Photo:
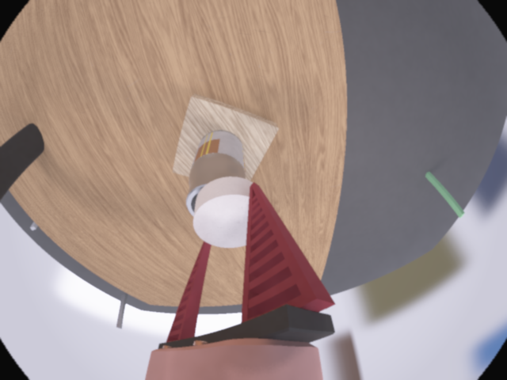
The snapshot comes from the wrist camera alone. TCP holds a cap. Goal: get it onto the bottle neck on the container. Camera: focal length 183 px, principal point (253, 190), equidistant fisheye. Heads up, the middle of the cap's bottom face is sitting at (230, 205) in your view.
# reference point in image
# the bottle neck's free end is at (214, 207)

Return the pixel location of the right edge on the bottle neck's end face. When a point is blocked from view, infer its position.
(242, 208)

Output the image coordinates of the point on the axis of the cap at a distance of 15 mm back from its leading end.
(231, 220)

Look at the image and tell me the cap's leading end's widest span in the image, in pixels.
68 px

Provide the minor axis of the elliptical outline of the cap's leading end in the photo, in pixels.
52 px

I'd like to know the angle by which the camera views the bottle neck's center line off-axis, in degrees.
47°

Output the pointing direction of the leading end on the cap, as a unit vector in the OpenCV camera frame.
[-0.15, -0.59, 0.79]

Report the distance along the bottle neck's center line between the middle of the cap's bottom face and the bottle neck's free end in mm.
3.9 mm

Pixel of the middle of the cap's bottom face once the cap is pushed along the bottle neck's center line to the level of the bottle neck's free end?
(230, 202)

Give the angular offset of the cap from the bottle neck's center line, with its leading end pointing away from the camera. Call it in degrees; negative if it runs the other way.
5

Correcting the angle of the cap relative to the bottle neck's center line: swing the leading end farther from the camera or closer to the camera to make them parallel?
Closer

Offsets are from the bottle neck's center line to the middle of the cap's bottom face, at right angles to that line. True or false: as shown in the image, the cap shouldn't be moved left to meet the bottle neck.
False

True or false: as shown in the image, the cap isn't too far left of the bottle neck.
True

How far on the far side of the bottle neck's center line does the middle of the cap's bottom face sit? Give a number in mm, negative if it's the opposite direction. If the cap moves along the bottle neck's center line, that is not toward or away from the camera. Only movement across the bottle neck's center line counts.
-6.4

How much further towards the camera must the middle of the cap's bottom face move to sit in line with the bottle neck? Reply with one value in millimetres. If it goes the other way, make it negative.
-6.4
